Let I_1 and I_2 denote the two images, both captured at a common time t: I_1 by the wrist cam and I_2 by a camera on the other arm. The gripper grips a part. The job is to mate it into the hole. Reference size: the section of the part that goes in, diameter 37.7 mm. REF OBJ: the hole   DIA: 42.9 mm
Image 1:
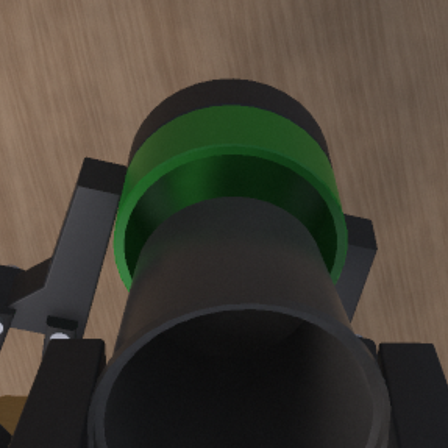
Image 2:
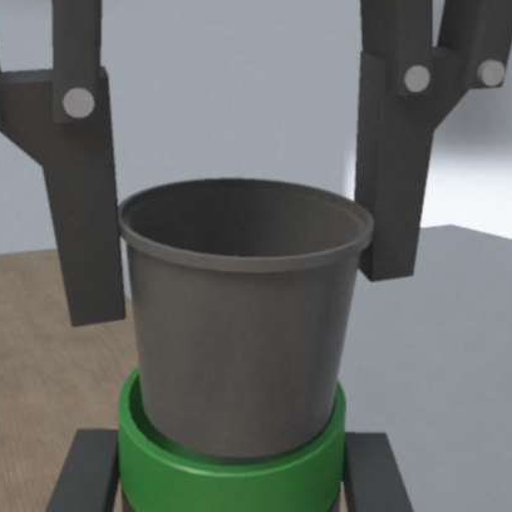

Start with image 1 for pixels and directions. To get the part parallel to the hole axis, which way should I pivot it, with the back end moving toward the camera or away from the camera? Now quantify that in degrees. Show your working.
If it were straight, the part would be seen about 38° from end-on
It's seen about 36° from end-on
Its back end leans 38 - 36 = 2° toward the camera, so its leading end points away from the camera
=> away, 2 degrees
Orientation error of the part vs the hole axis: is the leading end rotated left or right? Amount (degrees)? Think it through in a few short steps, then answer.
Leading end at (229, 279)
30 mm back along its center line: (237, 392)
If it were straight, that would be at (231, 398)
The difference has a component of 6.4 px right
At about 6.04 px/mm, that's 6.4 / 6.04 = 1.1 mm
Its back end leans asin(1.1 / 30) = 2° that way, so its leading end points left
=> left, 2 degrees
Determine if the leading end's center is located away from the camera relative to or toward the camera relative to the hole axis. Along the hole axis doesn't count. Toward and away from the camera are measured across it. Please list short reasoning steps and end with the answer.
Image 1: leading end at (229, 279), hole at (230, 247)
Image 2: leading end at (237, 394), hole at (232, 392)
Let g be the gap along the axis, d the offset away from image 1's camera, and s the offset to the right in image 1
s ≈ -0.4 mm
In image 1 it looks 6.1 mm out along the axis: 0.59 g + 0.8 d = 6.1
In image 2 it looks -0.4 mm out along the axis: 0.82 g - 0.56 d + 0.16 s = -0.4
Solving: g = 3.2 mm, d = 5.3 mm
=> away
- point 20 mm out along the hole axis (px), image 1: (232, 317)
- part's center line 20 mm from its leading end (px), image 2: (241, 301)
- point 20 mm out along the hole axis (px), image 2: (233, 305)
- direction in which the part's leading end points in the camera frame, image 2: [-0.04, 0.97, 0.22]
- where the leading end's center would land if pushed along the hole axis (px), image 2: (237, 408)
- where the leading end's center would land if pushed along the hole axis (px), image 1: (229, 269)
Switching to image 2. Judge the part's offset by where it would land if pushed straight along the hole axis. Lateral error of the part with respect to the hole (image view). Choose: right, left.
Right
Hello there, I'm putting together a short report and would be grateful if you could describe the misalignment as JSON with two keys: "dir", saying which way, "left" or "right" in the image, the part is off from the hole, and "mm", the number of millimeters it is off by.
{"dir": "right", "mm": 1.1}
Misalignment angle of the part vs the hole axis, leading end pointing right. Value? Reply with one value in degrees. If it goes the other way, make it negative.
-1
